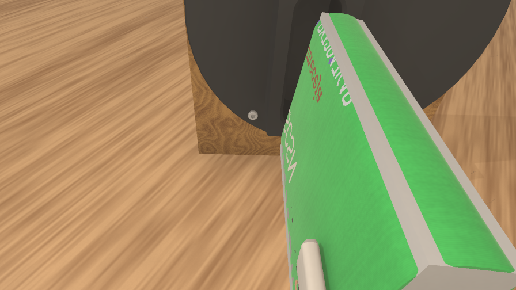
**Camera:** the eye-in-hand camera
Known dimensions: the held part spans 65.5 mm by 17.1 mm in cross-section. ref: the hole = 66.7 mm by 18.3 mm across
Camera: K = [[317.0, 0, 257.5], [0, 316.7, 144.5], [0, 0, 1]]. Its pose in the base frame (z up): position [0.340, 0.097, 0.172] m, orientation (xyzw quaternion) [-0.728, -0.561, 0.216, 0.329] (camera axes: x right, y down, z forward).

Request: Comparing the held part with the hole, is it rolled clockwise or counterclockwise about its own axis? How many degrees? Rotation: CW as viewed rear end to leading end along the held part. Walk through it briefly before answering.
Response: Across its leading end, its midline runs from (296, 88) to (333, 95)
Matched to the hole, that would run from (296, 91) to (334, 93)
So it's rolled about 7° clockwise
So: 7° clockwise
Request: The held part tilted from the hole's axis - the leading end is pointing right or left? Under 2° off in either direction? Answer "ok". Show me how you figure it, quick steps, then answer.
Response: Leading end at (315, 92)
50 mm back along its center line: (337, 181)
If it were straight, that would be at (339, 185)
The difference has a component of 1.3 px left
At about 3.39 px/mm, that's 1.3 / 3.39 = 0.4 mm
Its rear end leans asin(0.4 / 50) = 0° that way
So: ok
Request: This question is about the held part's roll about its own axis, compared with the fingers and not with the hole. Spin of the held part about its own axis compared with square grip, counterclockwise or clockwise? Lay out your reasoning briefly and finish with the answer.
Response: Across its leading end, its midline runs from (296, 88) to (333, 95)
Square in the fingers, that would run from (296, 91) to (334, 92)
So it's rolled about 7° clockwise
So: Clockwise
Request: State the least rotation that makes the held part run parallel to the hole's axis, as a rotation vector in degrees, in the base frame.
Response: [1, 2, 1]
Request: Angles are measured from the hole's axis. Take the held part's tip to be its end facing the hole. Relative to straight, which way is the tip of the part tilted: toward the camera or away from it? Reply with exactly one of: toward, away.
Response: away
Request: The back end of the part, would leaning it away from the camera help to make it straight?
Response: Yes
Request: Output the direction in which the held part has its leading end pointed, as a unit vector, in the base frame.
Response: [-0.96, 0.28, -0.04]
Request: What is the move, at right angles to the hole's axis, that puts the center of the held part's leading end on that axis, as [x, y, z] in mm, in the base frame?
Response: [-0.1, -0.4, 0.1]
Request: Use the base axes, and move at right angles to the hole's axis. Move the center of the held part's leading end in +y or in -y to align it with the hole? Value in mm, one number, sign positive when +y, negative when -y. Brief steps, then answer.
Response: Move right ≈ -0.3 mm, along [0.24, 0.90, 0.37]
Move away from the camera ≈ -0.3 mm, along [0.10, 0.36, -0.93]
y: -0.3 × 0.9 + -0.3 × 0.36 = -0.4 mm
So: -0.4
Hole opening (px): (309, 70)
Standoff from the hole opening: 16.8 mm
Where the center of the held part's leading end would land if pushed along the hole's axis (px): (309, 71)
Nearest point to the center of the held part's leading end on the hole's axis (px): (314, 91)
